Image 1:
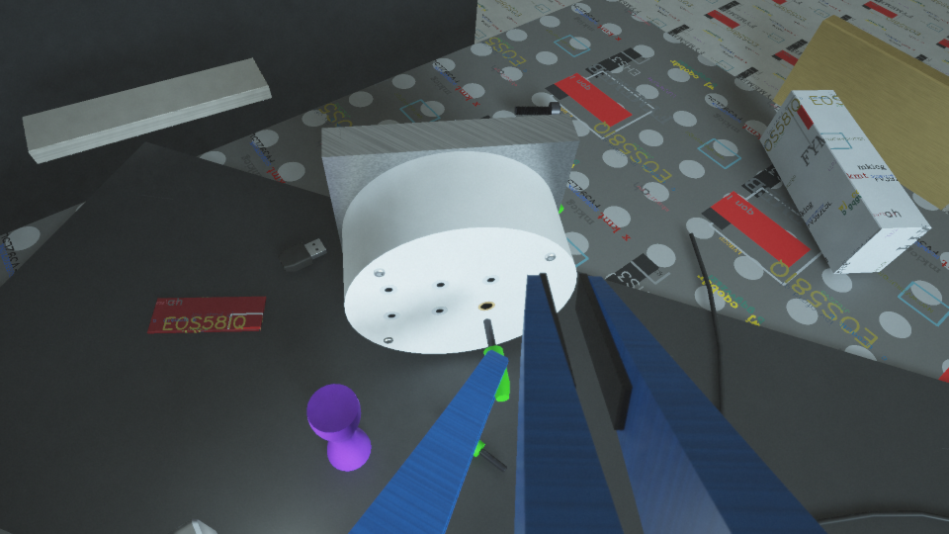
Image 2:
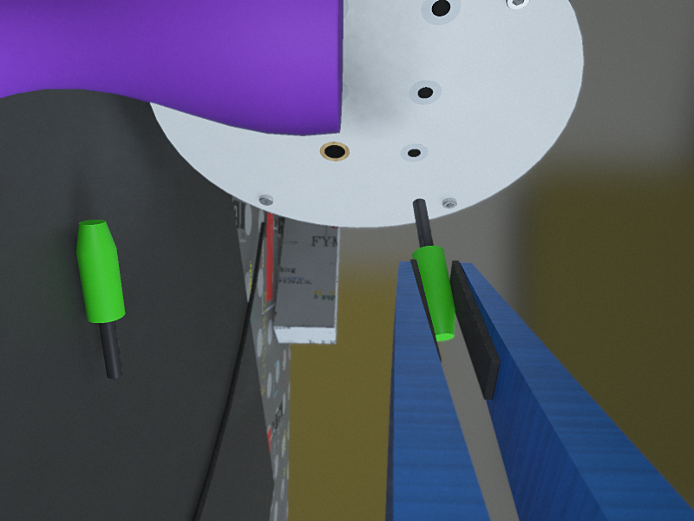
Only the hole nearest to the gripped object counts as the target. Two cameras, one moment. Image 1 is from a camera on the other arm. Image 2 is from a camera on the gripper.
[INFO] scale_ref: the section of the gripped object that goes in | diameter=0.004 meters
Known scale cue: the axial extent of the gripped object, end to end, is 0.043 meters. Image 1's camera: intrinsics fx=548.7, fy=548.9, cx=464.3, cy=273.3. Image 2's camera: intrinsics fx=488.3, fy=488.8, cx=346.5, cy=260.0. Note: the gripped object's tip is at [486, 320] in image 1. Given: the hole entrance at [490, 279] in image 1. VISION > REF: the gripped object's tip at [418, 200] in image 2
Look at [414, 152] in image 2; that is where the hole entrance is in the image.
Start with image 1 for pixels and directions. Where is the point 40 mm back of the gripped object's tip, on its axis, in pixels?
[501, 392]

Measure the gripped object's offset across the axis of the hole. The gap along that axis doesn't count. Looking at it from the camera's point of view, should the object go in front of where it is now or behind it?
behind

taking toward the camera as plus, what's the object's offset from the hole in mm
+1 mm

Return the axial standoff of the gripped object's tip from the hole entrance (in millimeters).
23 mm

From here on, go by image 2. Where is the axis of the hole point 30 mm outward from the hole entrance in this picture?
[418, 231]

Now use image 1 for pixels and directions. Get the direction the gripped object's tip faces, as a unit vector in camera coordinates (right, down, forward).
[-0.14, -0.76, 0.63]

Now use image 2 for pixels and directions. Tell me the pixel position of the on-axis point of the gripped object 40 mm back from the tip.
[440, 326]

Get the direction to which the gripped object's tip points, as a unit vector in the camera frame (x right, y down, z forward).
[-0.08, -0.88, 0.46]

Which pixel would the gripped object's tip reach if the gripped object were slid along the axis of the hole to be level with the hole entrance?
[415, 140]

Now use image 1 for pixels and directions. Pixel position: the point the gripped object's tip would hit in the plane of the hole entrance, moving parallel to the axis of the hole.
[479, 281]

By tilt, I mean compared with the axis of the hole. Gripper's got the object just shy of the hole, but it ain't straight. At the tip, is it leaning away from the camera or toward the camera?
Away

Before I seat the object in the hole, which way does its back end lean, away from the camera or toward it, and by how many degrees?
Toward the camera, by 6 degrees.

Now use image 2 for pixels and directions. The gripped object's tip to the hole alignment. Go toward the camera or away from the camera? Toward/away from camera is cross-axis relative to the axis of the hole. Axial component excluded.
Away

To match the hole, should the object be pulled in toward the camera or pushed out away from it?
Pushed out

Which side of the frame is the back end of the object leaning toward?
Right
